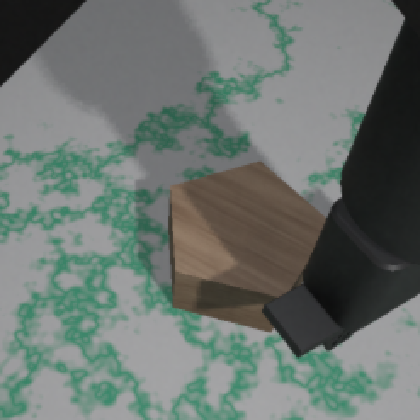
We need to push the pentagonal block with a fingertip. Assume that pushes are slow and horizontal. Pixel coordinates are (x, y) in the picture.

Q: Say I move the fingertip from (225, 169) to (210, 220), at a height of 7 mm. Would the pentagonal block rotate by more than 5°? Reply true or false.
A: true
